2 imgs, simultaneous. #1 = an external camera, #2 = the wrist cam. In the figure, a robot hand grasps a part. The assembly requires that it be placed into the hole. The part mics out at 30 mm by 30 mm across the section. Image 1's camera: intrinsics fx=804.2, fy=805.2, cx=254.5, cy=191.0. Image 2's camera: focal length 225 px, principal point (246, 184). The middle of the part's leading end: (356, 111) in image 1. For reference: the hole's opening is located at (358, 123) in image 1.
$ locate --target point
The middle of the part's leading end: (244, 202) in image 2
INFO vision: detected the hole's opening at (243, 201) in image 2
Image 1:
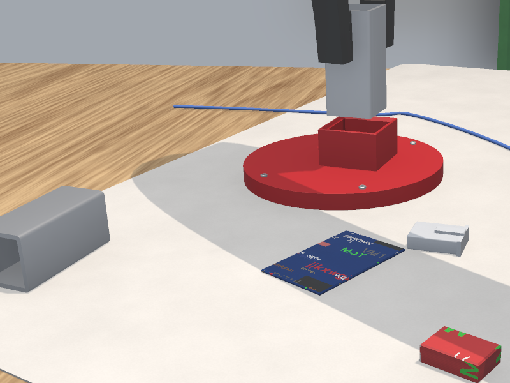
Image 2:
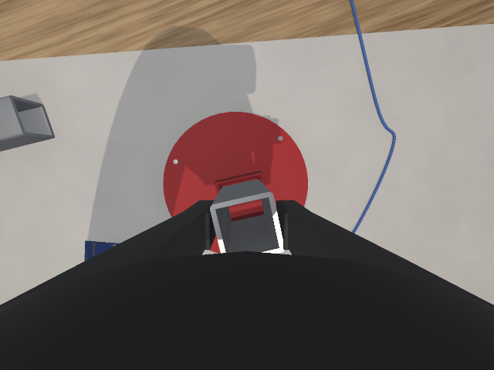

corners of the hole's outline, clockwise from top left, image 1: (325, 128), (344, 115), (390, 119), (372, 132)
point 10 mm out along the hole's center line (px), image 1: (357, 108)
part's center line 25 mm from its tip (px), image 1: (356, 72)
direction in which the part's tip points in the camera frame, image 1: [0.06, 0.94, 0.35]
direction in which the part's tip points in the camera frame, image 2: [-0.04, -0.12, 0.99]
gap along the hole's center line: 7.9 mm
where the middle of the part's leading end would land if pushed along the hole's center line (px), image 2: (244, 200)
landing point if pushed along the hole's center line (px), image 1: (357, 123)
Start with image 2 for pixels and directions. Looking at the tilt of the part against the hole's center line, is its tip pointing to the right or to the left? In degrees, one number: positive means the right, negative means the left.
0
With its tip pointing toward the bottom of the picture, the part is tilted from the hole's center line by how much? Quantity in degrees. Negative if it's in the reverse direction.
0
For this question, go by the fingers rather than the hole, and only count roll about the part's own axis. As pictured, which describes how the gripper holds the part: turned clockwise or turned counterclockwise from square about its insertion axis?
It's held turned counterclockwise from square.
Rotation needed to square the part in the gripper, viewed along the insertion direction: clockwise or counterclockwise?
Clockwise
